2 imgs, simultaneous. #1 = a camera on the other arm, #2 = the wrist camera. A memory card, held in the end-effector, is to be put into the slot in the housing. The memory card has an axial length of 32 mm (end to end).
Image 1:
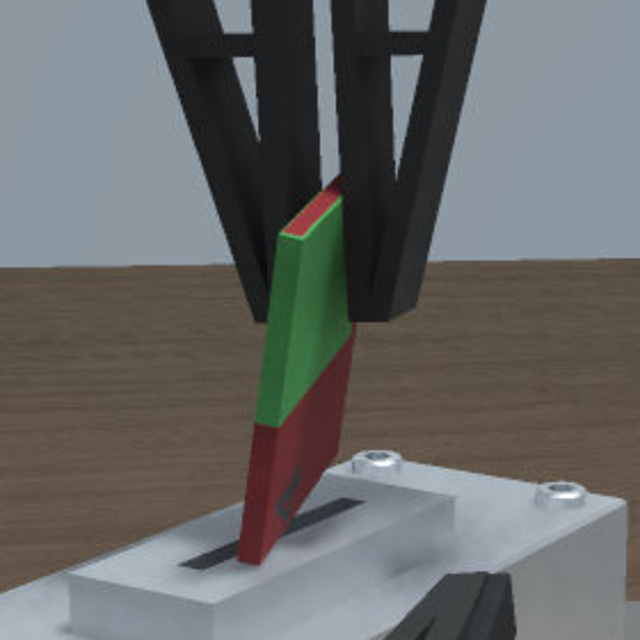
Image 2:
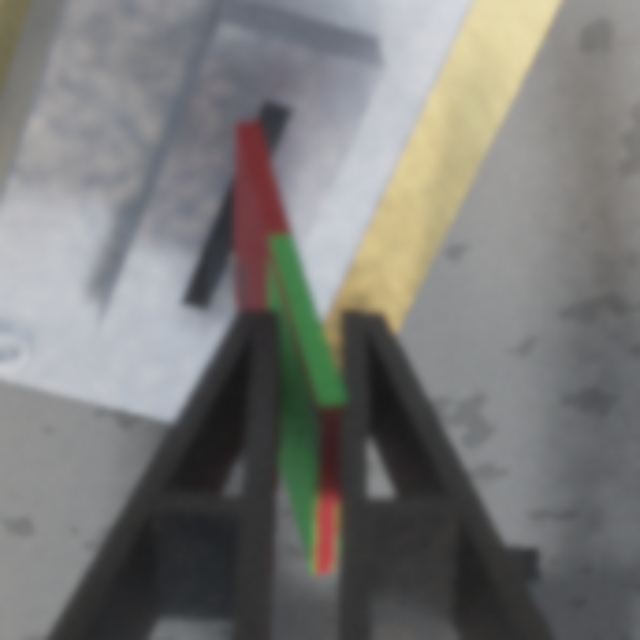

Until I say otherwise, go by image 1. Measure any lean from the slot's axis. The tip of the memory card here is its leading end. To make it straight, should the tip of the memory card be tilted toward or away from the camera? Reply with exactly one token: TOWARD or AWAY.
TOWARD
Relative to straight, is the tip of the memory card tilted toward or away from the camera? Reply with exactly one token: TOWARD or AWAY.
AWAY
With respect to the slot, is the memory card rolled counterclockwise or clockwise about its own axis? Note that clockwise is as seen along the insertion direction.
Counterclockwise
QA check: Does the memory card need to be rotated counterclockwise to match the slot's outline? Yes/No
No
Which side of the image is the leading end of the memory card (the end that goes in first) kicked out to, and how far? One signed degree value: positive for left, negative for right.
7°
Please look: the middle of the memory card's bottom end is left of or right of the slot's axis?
Right
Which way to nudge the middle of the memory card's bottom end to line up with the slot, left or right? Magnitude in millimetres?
Left, 1.2 mm
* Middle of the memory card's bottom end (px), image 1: [290, 505]
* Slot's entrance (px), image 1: [276, 531]
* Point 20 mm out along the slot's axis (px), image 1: [274, 324]
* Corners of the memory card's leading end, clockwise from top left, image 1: [317, 449], [337, 454], [259, 567], [236, 562]
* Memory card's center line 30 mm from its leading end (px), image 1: [330, 212]
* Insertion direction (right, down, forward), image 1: [-0.05, 0.97, 0.22]
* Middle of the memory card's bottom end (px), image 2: [245, 214]
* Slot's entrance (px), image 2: [234, 210]
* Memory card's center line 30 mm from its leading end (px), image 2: [322, 474]
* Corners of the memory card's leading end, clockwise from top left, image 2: [233, 121], [257, 117], [255, 299], [234, 302]
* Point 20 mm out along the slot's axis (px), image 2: [238, 349]
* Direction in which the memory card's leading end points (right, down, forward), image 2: [-0.24, -0.58, 0.78]
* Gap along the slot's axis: 2.3 mm
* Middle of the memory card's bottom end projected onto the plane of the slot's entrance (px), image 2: [244, 200]
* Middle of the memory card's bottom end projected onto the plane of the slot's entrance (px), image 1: [290, 528]
